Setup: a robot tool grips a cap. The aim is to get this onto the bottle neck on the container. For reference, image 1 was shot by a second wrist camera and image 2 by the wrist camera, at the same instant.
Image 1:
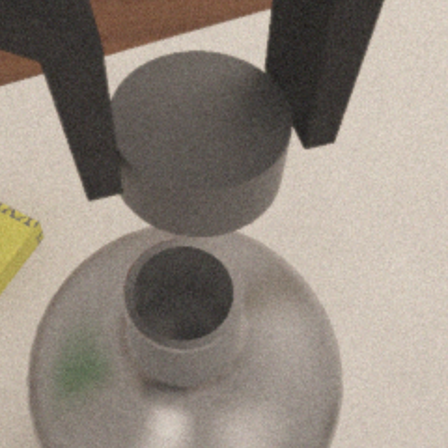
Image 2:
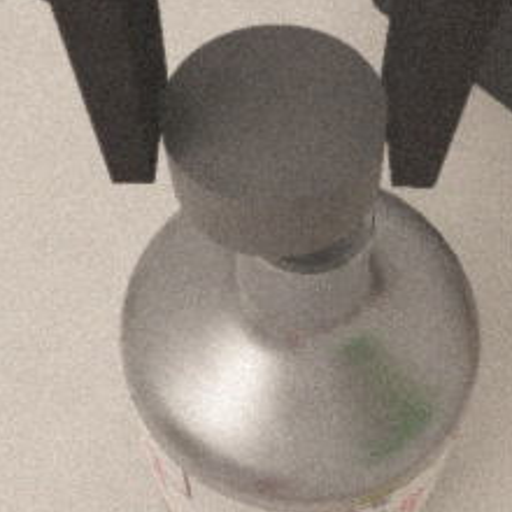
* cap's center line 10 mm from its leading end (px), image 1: [199, 123]
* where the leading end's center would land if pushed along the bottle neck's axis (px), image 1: [196, 242]
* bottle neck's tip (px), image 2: [306, 215]
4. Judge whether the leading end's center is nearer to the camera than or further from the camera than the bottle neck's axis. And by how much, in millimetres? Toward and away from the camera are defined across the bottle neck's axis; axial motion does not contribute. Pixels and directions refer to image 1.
further, 9.7 mm
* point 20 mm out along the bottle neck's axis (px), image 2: [311, 136]
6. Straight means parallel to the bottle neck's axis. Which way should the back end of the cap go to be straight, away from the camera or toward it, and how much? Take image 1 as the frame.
Toward the camera, 2 degrees.
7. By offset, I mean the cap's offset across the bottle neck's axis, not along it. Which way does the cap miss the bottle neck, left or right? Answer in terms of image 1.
right
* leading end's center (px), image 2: [276, 165]
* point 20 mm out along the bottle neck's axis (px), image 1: [182, 234]
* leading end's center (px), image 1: [197, 164]
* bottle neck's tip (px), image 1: [183, 291]
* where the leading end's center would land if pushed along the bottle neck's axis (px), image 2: [274, 264]
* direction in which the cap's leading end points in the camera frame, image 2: [0.05, 0.64, 0.77]
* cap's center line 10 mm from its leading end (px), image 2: [273, 117]
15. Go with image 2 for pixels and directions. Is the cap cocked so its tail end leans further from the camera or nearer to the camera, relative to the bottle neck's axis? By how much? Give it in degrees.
nearer, 2 deg
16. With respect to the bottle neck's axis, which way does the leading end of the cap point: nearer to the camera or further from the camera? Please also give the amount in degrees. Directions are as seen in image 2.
further, 2 deg
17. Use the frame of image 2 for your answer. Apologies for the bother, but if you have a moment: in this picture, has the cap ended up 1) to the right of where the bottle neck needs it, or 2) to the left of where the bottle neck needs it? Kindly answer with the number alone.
2
